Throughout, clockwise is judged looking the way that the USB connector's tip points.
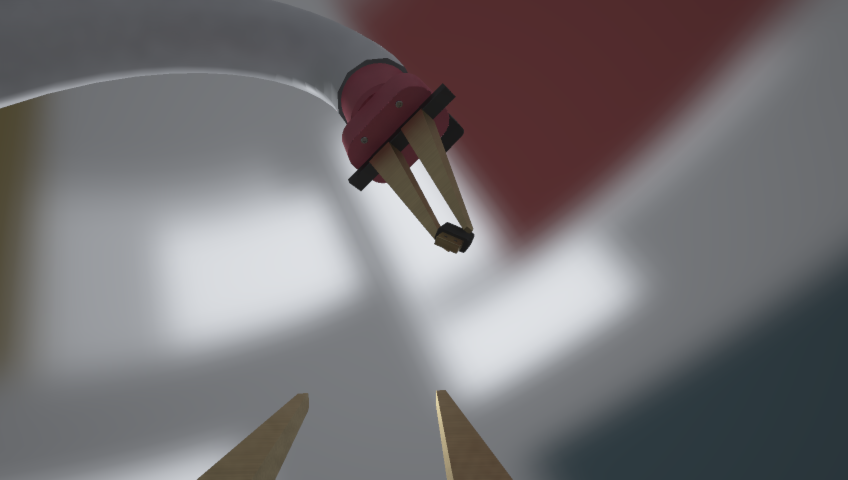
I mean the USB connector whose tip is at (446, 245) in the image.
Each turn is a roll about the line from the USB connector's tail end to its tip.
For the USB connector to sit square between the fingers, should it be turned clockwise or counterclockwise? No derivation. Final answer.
counterclockwise
